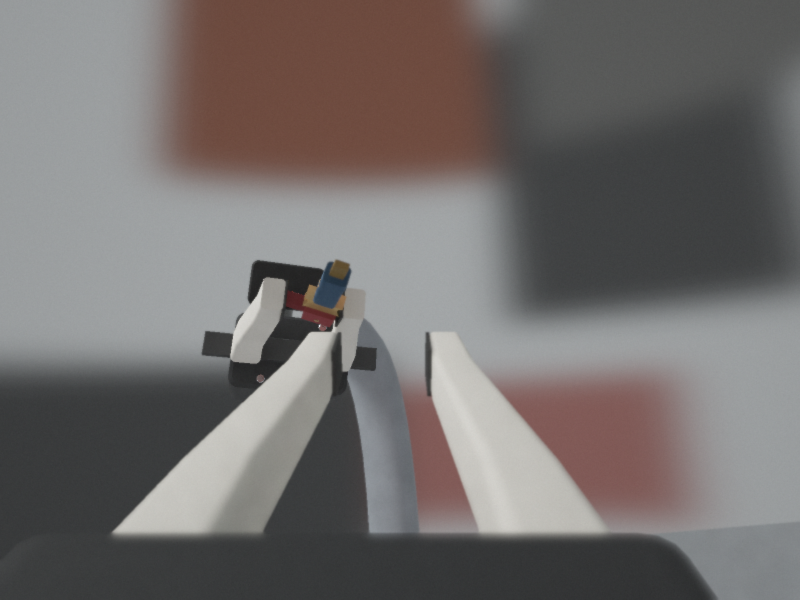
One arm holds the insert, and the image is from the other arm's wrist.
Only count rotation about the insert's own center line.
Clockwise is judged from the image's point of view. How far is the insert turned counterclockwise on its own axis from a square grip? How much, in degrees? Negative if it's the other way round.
-11
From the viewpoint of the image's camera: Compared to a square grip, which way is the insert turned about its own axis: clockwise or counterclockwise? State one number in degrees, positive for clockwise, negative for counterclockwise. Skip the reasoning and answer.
11
